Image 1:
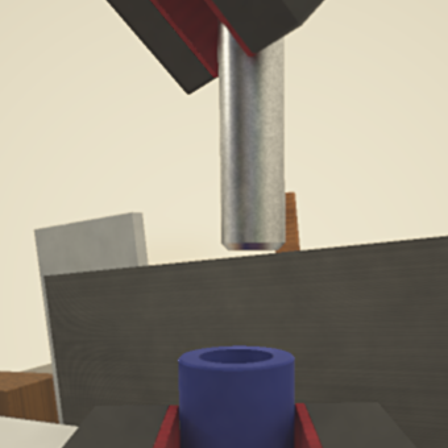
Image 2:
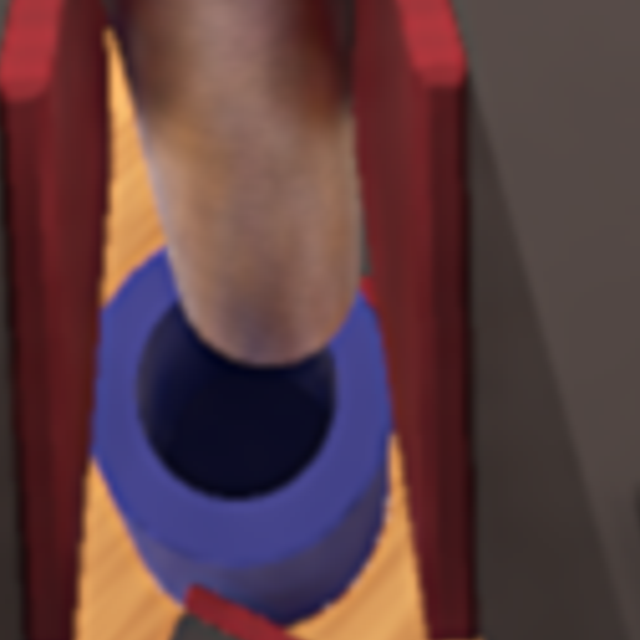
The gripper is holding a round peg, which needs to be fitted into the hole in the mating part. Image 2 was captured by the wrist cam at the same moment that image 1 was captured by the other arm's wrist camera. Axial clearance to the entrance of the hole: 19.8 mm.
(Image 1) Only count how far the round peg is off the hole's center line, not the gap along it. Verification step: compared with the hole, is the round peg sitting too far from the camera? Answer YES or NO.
NO
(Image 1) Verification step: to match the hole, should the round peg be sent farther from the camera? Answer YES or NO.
YES
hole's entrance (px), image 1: (236, 355)
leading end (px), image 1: (253, 250)
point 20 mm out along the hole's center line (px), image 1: (235, 250)
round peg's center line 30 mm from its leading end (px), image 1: (251, 80)
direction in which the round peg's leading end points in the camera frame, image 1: [0.01, 1.00, 0.09]
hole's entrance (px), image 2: (236, 386)
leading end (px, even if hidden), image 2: (268, 269)
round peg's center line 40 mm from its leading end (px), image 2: (234, 24)
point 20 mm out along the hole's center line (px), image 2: (219, 306)
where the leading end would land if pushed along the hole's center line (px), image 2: (280, 352)
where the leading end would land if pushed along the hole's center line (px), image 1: (253, 357)
